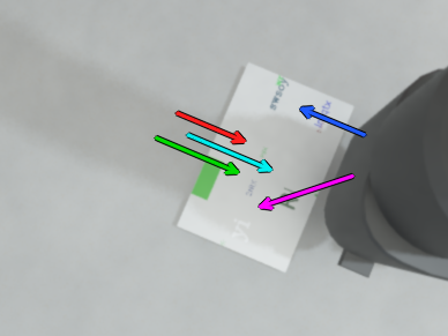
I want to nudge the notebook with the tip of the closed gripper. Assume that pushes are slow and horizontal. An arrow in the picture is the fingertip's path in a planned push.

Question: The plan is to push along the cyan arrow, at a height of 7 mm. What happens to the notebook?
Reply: It slides along with almost no turn.
